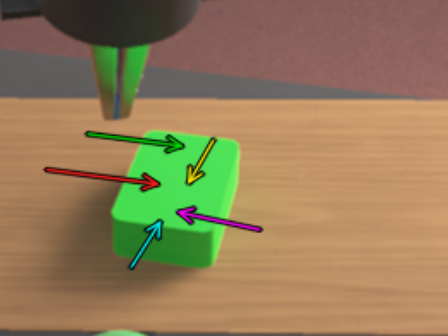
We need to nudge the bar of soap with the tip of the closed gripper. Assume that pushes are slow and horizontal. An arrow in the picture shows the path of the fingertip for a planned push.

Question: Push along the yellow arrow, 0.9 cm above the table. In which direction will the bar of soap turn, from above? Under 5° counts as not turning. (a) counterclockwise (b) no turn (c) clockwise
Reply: b
